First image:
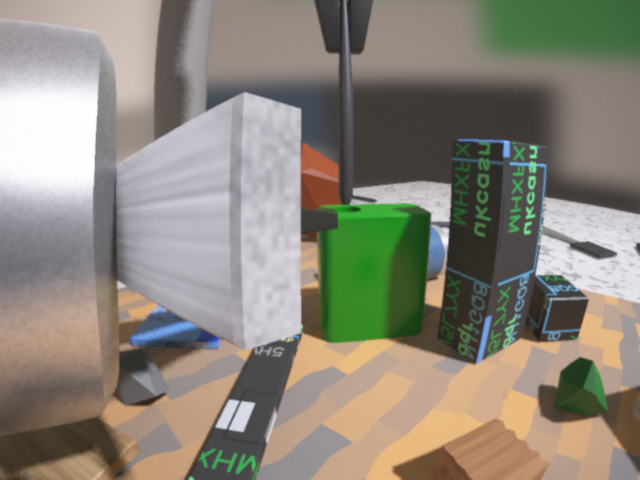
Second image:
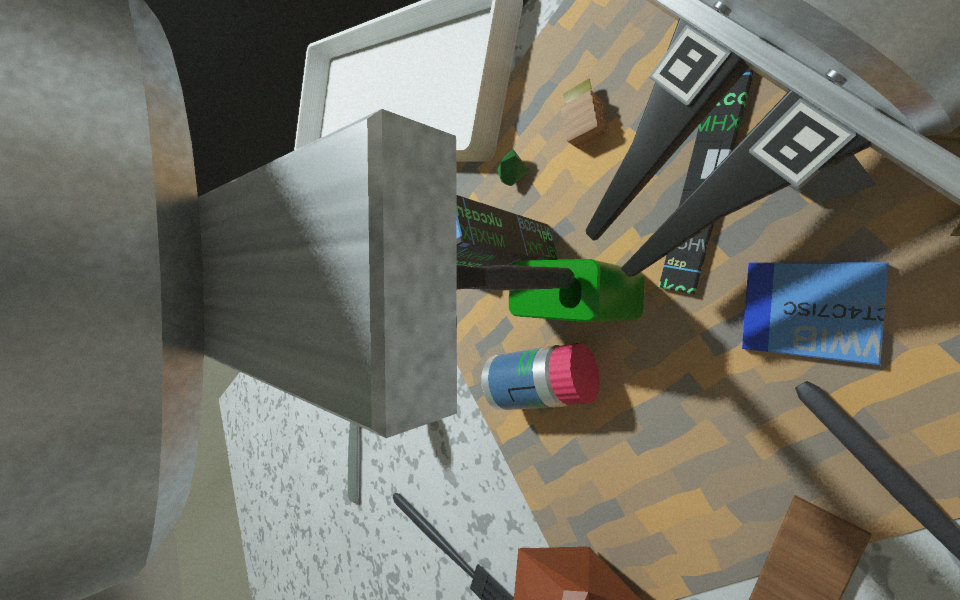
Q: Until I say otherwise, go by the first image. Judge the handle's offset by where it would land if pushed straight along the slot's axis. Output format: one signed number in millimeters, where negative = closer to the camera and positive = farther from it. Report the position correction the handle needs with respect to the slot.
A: 6.3

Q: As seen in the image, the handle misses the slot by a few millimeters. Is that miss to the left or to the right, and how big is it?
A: To the left, 0.9 mm

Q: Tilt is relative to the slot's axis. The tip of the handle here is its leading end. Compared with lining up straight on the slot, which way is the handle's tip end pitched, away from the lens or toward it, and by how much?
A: Toward the lens, 4°
